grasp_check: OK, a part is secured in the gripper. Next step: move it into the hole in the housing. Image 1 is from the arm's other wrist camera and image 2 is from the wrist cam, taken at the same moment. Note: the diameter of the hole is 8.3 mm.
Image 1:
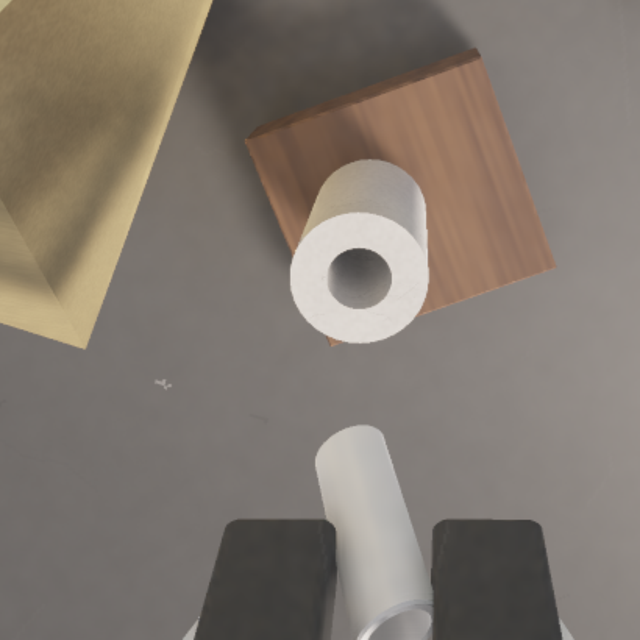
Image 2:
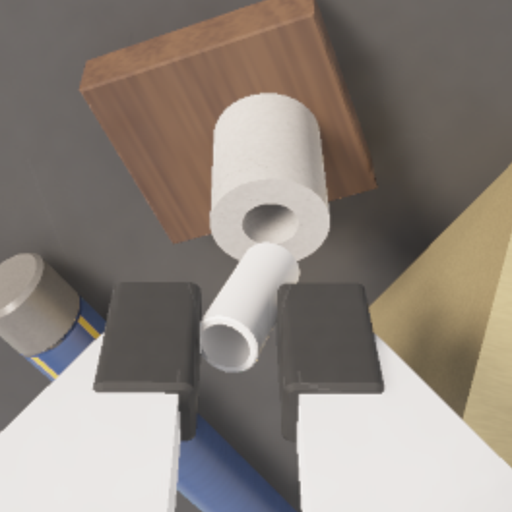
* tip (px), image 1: (350, 452)
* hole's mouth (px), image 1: (359, 278)
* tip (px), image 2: (271, 268)
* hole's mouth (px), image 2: (270, 224)
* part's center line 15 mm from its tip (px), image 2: (229, 339)
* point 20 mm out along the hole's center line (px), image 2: (274, 331)
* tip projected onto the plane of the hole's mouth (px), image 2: (267, 175)
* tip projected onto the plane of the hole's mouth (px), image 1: (363, 347)
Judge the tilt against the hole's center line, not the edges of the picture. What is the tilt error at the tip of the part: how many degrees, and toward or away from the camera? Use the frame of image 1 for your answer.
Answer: 11° toward the camera
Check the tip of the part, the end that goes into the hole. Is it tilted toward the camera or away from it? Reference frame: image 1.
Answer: Toward the camera
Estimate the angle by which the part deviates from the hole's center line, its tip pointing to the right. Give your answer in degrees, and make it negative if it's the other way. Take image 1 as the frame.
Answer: -21
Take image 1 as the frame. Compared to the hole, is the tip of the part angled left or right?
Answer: Left.
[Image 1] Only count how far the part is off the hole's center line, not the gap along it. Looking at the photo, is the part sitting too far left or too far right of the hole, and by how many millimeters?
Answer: Too far right, 2 mm
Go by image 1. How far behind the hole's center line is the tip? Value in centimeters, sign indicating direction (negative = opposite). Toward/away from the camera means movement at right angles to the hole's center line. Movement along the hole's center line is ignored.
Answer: 0.9
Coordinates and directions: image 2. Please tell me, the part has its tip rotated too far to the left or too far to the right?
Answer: Too far to the right.
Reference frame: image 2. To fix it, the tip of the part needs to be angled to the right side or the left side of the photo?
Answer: It needs to be angled to the left side.
